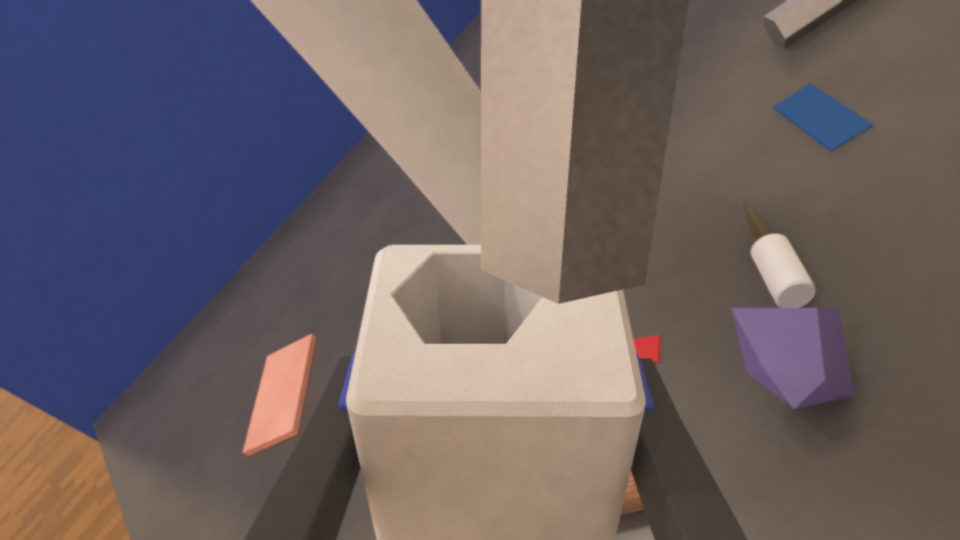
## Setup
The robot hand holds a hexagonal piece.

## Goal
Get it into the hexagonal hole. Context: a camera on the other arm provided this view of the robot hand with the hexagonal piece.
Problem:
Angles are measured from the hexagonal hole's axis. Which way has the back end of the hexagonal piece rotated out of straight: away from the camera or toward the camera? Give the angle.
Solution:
Away from the camera, 8°
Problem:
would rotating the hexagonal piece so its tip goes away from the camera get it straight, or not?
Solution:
yes
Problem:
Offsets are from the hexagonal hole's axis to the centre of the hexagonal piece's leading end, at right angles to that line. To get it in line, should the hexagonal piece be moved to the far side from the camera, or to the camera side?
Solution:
To the far side from the camera, 22.9 mm.
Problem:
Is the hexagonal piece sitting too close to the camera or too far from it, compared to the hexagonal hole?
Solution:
Too close
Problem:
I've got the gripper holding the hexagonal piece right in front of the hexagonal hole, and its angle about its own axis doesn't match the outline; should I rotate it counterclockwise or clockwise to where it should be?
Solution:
Rotate it 22° clockwise.
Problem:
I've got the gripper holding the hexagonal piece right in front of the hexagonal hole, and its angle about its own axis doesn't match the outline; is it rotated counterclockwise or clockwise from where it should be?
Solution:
It's rotated 22° counterclockwise from where it should be.
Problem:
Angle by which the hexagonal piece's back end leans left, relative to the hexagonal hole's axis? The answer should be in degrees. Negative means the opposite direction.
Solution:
0
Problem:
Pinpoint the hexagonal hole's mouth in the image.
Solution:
(467, 294)
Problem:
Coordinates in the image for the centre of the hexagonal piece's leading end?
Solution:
(564, 252)
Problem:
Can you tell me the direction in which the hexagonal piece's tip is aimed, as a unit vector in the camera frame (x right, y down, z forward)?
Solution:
[0.00, 0.85, 0.53]
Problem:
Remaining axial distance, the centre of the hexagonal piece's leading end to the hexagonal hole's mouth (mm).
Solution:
30.1 mm
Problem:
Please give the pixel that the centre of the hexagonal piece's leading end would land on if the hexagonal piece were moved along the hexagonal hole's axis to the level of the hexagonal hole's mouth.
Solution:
(553, 384)
